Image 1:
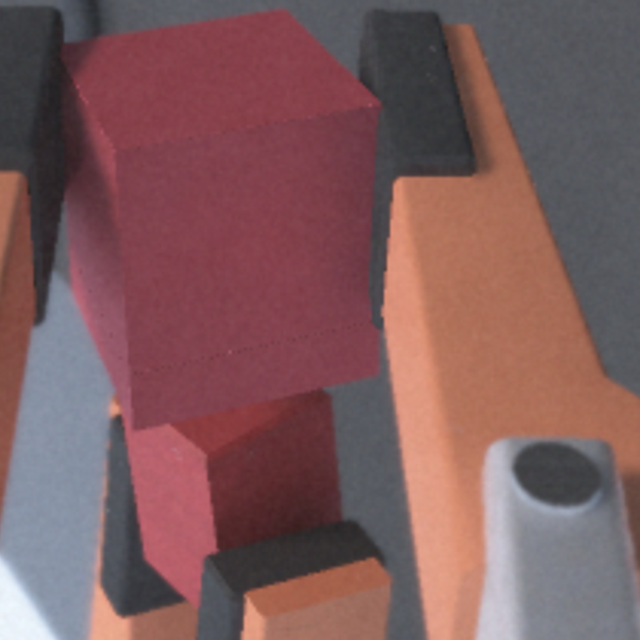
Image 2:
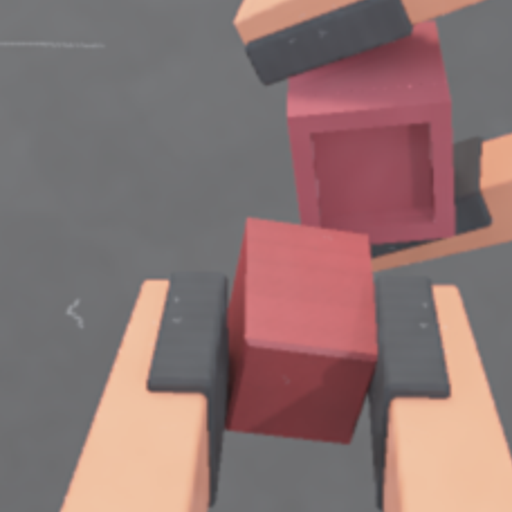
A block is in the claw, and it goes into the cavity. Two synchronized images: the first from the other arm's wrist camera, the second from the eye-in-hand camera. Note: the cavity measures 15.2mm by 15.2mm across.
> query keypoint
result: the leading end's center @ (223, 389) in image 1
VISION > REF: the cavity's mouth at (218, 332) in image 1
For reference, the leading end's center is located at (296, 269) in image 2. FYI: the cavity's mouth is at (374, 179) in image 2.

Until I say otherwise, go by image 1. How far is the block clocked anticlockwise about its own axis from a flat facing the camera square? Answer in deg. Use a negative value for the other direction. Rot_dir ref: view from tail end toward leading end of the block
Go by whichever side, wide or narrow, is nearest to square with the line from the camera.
-32
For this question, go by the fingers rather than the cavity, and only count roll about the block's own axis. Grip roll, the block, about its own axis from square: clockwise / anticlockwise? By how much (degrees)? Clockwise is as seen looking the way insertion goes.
clockwise, 10°
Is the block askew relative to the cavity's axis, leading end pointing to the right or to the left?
left
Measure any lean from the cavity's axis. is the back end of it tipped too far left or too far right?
right
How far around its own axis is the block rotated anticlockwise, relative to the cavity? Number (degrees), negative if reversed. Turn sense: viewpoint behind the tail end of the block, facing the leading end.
-18
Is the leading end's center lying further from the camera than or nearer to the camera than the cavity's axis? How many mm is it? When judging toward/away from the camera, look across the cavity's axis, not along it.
further, 10.9 mm
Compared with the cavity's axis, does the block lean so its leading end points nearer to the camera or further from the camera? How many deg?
further, 1°
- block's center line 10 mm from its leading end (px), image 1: (234, 475)
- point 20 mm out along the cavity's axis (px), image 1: (225, 521)
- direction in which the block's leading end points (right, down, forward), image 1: [-0.11, -0.92, -0.38]
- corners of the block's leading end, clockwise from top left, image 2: (251, 219), (362, 235), (337, 316), (233, 302)
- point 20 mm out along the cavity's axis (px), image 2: (381, 271)
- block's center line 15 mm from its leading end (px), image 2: (298, 356)
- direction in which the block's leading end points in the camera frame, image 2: [-0.02, -0.66, 0.75]
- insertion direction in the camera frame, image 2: [0.02, -0.61, 0.79]
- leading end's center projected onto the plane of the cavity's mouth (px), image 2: (297, 207)
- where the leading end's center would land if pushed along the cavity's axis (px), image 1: (218, 264)
